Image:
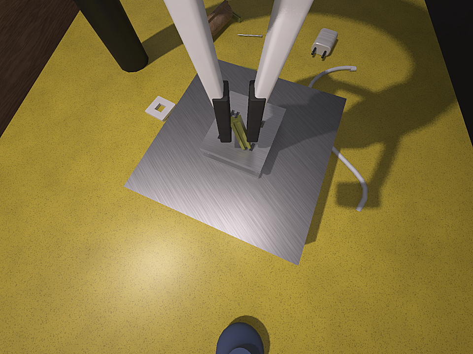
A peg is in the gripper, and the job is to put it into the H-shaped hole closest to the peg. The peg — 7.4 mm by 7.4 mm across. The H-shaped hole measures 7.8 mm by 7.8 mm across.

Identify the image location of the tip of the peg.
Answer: [246, 145]

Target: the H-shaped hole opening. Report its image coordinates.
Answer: [249, 146]

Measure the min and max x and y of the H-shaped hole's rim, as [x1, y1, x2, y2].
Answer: [243, 141, 255, 150]

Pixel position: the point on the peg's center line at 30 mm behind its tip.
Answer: [236, 121]

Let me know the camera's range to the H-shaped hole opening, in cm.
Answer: 15.3 cm

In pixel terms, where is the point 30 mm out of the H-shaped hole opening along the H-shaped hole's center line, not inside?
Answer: [251, 125]

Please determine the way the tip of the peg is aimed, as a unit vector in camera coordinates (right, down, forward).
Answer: [0.30, 0.41, 0.86]

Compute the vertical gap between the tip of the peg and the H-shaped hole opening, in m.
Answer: 0.0025 m

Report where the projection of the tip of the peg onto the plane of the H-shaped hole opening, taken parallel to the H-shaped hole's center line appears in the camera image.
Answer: [246, 147]

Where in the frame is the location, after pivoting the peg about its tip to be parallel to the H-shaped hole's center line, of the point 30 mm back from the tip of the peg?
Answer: [248, 124]

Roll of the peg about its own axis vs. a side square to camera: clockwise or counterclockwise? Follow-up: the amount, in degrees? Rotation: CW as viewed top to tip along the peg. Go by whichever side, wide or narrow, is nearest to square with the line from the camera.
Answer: Unclear from this view: probably between 42° clockwise and 11° clockwise. A closer look or another angle would help.

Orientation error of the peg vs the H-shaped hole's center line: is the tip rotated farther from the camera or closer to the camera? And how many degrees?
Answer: Closer, 5°

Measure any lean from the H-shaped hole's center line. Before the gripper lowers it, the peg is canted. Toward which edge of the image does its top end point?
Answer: Left

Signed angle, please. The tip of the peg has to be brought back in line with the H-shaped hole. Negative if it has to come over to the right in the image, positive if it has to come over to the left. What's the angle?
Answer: 17°

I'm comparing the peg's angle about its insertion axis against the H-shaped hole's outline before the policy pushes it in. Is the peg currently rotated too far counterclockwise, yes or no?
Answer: Yes.
